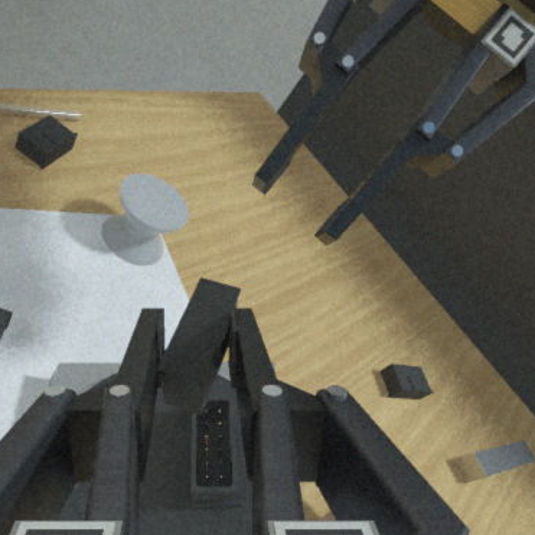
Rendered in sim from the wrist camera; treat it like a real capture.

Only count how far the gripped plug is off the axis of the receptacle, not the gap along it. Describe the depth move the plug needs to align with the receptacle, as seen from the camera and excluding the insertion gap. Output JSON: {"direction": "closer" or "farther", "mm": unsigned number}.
{"direction": "closer", "mm": 11.2}

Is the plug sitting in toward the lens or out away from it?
out

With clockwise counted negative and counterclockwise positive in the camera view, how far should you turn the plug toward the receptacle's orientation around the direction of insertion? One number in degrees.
+20°

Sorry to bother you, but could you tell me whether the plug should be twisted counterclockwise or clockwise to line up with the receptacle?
Counterclockwise

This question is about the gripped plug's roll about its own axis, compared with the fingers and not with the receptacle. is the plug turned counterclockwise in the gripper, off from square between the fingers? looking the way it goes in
no

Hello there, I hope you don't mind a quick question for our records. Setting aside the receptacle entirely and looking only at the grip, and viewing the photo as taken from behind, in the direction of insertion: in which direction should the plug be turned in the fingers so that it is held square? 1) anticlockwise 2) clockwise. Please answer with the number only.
1

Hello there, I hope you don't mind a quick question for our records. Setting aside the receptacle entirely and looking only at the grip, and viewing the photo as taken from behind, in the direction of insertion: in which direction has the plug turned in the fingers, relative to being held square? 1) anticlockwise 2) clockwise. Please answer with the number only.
2

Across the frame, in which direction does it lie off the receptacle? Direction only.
left

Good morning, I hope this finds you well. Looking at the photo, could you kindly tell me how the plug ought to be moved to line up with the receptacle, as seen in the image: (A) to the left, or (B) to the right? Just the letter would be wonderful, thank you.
B

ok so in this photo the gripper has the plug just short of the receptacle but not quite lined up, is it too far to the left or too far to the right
too far to the left
